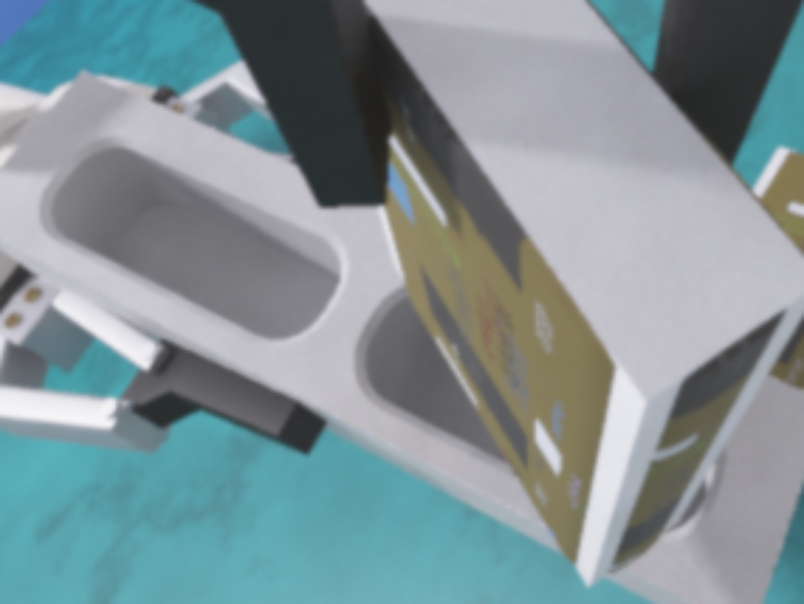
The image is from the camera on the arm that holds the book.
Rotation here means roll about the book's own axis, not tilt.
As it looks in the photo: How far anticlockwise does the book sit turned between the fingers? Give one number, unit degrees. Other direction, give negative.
31
